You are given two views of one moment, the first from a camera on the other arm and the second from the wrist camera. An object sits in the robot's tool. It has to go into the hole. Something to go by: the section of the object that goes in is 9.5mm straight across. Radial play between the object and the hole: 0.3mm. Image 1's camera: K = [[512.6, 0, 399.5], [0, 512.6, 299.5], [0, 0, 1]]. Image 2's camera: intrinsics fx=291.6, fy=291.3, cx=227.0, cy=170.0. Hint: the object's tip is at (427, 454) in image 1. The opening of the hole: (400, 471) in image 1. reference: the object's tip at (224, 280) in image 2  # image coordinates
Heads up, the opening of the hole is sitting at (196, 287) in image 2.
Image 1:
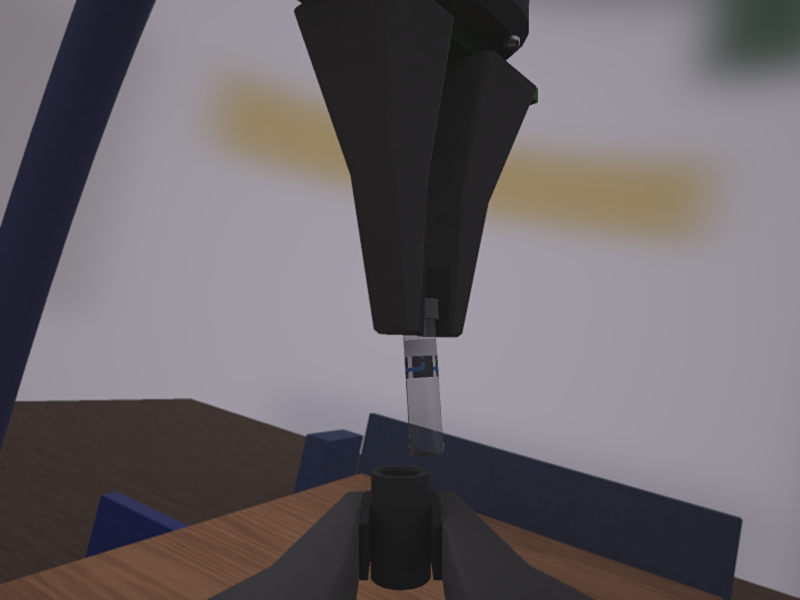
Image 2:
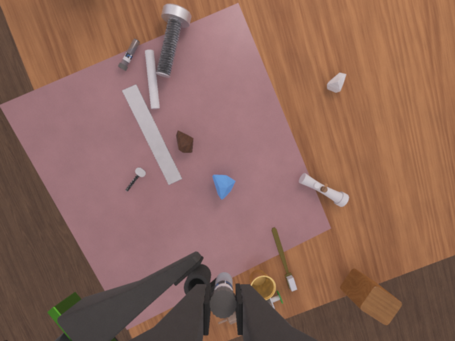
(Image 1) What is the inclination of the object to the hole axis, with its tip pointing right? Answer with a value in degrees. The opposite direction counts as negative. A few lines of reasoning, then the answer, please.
Tip at (427, 454)
30 mm back along its center line: (420, 346)
If it were straight, that would be at (426, 346)
The difference has a component of 6.0 px left
At about 3.48 px/mm, that's 6.0 / 3.48 = 1.7 mm
Its rear end leans asin(1.7 / 30) = 3° that way, so its tip points right
Final answer: +3
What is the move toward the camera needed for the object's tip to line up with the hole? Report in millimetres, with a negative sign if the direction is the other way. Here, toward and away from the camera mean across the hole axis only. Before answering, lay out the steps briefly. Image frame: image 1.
Image 1: tip at (427, 454), hole at (400, 471)
Image 2: tip at (224, 280), hole at (196, 287)
Let g be the gap along the axis, d the offset away from image 1's camera, and s the offset to the right in image 1
s ≈ 7.0 mm
In image 1 it looks 4.6 mm out along the axis: 0.98 g + 0.21 d - 0.01 s = 4.6
In image 2 it looks -8.0 mm out along the axis: 0.32 g - 0.79 d + 0.52 s = -8.0
Solving: g = 1.5 mm, d = 15.3 mm
Final answer: +15.3
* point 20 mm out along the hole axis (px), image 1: (400, 390)
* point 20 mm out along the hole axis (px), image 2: (192, 300)
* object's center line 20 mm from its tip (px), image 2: (223, 289)
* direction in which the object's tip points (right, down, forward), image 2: [0.00, 0.14, 0.99]
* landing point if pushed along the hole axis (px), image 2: (224, 279)
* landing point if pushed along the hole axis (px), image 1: (427, 459)
